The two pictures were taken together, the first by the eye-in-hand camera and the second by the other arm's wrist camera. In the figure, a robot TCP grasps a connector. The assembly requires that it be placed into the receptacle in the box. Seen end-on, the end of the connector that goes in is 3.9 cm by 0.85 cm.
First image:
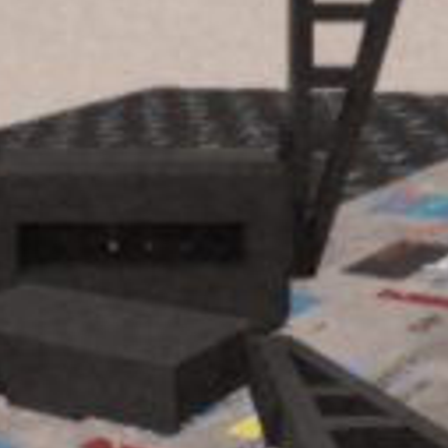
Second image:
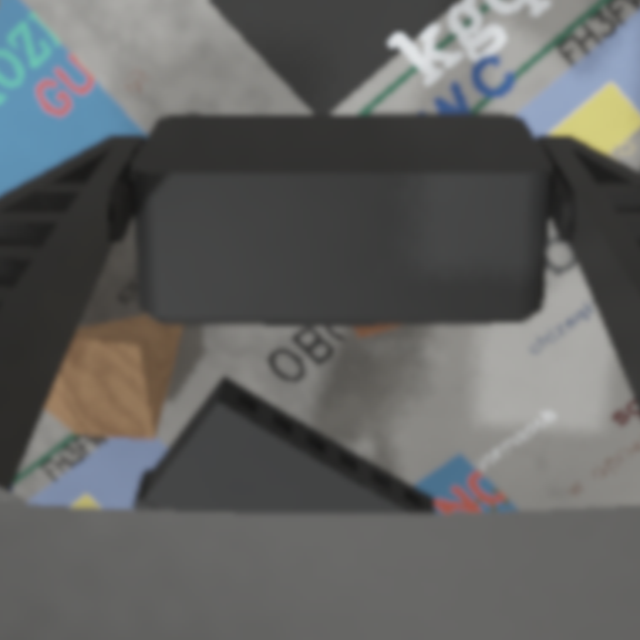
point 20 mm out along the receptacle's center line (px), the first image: (136, 275)

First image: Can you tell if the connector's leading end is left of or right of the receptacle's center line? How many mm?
0.2 mm left
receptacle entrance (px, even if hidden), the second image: (333, 288)

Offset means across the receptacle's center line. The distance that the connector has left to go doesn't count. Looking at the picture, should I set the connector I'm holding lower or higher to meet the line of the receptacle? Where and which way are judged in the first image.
higher
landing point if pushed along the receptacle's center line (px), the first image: (130, 282)
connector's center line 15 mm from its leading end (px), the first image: (77, 356)
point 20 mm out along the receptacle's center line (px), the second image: (333, 417)
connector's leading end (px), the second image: (332, 452)

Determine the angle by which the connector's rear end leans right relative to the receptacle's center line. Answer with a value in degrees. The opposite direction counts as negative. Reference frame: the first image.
-35

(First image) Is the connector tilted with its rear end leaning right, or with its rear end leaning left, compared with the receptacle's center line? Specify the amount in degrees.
35° left
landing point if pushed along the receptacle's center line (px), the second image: (331, 273)

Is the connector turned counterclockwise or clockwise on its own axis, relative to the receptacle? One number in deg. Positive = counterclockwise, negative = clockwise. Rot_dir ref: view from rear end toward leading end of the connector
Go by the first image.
0
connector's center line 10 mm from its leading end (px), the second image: (294, 497)

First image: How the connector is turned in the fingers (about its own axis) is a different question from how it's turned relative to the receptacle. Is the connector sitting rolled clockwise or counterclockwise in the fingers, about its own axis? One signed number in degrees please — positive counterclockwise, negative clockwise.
0
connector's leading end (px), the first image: (137, 328)
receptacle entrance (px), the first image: (131, 248)
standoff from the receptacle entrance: 29.2 mm
